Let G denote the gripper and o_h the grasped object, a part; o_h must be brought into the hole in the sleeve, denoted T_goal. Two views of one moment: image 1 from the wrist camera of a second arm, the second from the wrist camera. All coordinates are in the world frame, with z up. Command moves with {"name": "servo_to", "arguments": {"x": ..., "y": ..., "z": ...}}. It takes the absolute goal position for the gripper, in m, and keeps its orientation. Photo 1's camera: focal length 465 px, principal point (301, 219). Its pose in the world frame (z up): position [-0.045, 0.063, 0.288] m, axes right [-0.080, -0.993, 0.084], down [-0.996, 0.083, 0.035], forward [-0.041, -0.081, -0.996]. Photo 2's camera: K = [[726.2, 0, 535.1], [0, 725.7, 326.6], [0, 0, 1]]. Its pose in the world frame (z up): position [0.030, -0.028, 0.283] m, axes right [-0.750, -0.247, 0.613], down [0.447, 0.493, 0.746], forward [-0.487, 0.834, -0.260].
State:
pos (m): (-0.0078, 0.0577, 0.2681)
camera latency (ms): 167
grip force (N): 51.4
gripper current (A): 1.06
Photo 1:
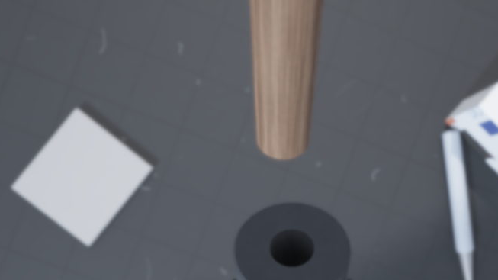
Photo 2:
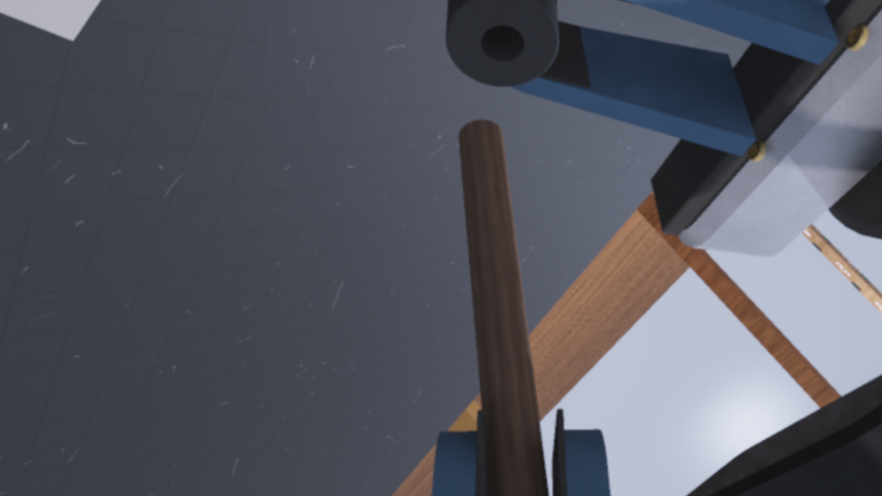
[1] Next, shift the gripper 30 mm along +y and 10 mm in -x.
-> {"name": "servo_to", "arguments": {"x": -0.0178, "y": 0.0877, "z": 0.2681}}
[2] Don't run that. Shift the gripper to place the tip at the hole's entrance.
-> {"name": "servo_to", "arguments": {"x": -0.0249, "y": 0.0568, "z": 0.2520}}
